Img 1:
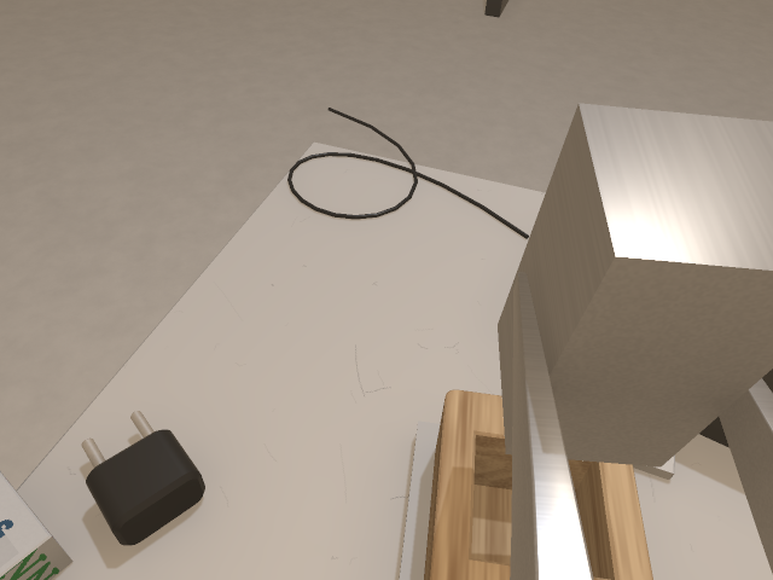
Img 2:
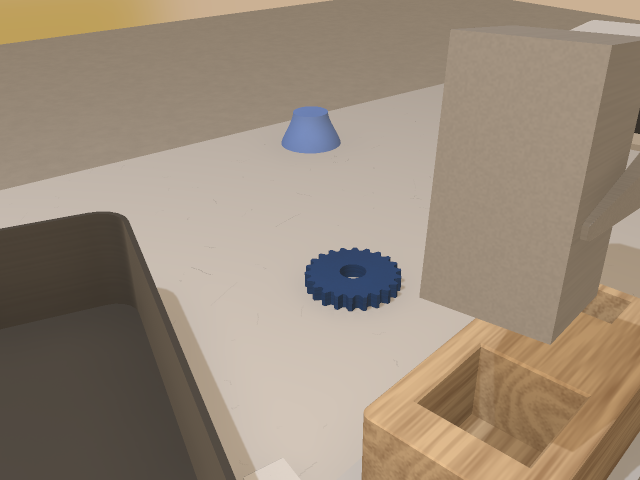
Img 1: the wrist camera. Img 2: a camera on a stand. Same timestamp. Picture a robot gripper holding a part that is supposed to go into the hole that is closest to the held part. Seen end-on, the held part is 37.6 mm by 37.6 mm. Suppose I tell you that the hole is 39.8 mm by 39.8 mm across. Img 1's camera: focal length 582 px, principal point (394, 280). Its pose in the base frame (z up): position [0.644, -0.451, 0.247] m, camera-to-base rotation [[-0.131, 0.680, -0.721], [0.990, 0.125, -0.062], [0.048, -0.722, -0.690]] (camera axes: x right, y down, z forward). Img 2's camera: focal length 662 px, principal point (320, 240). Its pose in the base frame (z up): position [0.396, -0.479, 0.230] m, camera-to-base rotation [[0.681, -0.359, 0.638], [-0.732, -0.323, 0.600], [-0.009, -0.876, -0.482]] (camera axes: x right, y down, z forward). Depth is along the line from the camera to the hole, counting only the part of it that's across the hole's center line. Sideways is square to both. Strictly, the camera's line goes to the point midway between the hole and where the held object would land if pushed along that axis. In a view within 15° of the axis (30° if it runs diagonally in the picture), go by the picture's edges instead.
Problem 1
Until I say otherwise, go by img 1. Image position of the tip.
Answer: (572, 390)
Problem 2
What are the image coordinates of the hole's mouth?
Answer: (539, 499)
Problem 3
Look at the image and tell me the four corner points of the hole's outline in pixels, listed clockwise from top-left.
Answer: (476, 433), (598, 450), (615, 579), (471, 556)
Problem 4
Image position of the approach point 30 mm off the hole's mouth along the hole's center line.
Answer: (564, 447)
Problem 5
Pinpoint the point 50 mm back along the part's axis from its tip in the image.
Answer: (652, 267)
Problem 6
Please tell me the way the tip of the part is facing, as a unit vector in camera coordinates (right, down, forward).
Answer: [-0.07, 0.62, 0.78]
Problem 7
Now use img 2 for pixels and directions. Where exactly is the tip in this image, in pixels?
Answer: (509, 296)
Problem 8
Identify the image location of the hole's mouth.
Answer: (502, 398)
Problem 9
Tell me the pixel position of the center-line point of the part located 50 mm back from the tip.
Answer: (539, 123)
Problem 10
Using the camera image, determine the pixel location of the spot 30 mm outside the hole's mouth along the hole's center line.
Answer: (514, 323)
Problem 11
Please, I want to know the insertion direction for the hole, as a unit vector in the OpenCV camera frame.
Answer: [0.01, 0.88, 0.48]
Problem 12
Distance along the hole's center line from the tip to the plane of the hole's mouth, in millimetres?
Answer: 44.2 mm
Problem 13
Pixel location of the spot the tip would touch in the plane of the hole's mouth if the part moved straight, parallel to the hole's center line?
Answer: (491, 412)
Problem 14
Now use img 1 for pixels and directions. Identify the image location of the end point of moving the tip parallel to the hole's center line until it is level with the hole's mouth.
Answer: (536, 474)
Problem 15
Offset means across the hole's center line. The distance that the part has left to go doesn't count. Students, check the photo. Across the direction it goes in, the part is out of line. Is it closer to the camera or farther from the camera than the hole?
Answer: Farther
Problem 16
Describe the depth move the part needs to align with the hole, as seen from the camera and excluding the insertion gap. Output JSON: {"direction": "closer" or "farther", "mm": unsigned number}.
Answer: {"direction": "closer", "mm": 7.2}
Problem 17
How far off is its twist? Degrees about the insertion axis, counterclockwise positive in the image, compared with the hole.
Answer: +5
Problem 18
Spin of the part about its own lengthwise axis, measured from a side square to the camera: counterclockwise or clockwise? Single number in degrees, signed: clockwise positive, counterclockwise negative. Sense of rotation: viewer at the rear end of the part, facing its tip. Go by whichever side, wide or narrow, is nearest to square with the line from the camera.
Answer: -34
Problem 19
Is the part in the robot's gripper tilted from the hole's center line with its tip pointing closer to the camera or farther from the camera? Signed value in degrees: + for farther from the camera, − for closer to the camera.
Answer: 6
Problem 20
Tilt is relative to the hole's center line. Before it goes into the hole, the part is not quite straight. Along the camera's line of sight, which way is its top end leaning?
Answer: Toward the camera
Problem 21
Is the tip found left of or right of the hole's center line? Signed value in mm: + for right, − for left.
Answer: -3.9
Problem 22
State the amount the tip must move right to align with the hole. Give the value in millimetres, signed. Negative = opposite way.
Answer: 3.9
